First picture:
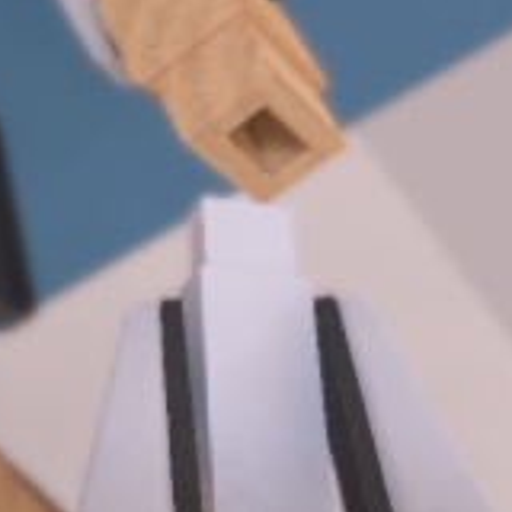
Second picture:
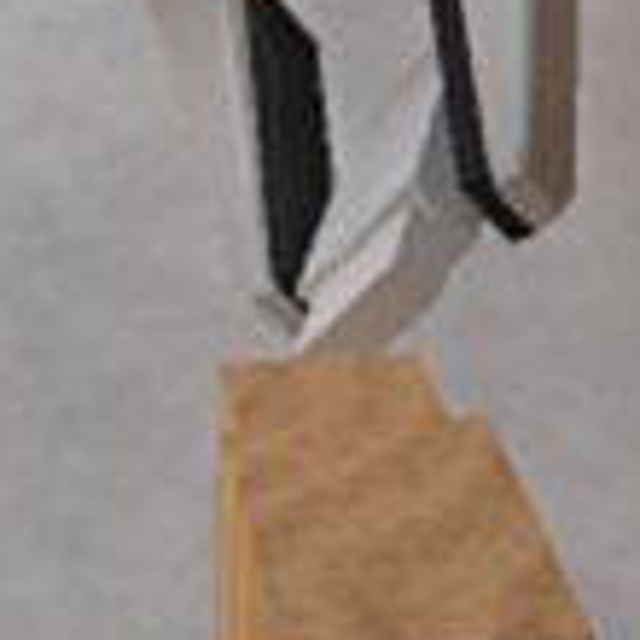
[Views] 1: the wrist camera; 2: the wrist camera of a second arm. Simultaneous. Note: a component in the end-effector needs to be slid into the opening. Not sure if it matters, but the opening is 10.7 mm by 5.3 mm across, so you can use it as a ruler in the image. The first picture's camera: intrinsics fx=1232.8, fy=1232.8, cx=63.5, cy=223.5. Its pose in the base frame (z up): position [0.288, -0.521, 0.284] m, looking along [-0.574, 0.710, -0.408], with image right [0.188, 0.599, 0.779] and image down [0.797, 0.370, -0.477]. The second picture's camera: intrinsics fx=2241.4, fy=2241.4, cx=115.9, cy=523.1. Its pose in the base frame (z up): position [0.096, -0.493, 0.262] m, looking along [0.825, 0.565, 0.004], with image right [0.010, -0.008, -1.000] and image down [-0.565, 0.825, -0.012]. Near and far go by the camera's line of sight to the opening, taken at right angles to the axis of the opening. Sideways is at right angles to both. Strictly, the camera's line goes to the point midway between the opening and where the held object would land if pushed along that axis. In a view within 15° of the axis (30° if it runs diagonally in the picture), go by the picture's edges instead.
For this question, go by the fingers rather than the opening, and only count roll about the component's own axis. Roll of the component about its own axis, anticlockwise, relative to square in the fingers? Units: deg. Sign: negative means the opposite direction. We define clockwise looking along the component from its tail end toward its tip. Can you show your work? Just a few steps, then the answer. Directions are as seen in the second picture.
Across its tip, its midline runs from [344, 308] to [388, 346]
Square in the fingers, that would run from [351, 303] to [381, 351]
So it's rolled about 18° clockwise
So: -18
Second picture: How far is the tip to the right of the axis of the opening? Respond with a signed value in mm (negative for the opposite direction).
+6.4
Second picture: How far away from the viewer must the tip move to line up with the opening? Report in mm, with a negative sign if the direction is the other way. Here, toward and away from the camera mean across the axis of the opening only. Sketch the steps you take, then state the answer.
The second picture: tip at [366, 327], opening at [312, 480]
The first picture: tip at [238, 210], opening at [269, 144]
Let g be the gap along the axis, d the offset away from the second picture's camera, and s the offset to the right in the second picture
s ≈ 6.4 mm
In the second picture it looks 7.9 mm out along the axis: 0.58 g - 0.82 d + 0.03 s = 7.9
In the first picture it looks 4.3 mm out along the axis: 0.79 g + 0.6 d - 0.1 s = 4.3
Solving: g = 8.7 mm, d = -3.2 mm
So: +3.2
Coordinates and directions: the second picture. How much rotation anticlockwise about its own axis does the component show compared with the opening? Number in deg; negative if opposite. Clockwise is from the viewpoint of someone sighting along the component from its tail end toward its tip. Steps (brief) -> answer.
Across its tip, its midline runs from [344, 308] to [388, 346]
Matched to the opening, that would run from [336, 324] to [396, 330]
So it's rolled about 39° anticlockwise
So: +39
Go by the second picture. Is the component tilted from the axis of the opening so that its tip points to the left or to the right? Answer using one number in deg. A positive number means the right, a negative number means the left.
-19
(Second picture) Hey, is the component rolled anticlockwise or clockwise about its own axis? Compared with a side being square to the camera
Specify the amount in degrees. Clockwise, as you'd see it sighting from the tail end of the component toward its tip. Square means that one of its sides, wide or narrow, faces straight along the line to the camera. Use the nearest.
26° anticlockwise
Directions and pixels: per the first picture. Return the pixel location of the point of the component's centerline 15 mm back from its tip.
[249, 350]
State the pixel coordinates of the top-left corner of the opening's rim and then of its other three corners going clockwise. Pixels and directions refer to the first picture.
[224, 137], [265, 106], [311, 151], [272, 179]
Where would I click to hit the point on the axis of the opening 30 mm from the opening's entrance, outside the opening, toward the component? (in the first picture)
[397, 371]
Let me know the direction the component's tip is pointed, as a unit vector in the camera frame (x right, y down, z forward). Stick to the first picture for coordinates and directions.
[0.00, -0.89, 0.47]
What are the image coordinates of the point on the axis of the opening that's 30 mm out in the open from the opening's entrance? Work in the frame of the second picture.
[233, 251]
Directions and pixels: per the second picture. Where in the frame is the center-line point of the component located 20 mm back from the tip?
[410, 190]
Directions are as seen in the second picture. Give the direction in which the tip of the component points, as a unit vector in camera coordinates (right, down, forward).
[-0.24, 0.55, -0.80]
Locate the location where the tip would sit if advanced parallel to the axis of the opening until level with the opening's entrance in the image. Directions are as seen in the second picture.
[397, 399]
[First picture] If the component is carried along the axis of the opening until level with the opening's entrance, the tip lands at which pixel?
[207, 150]
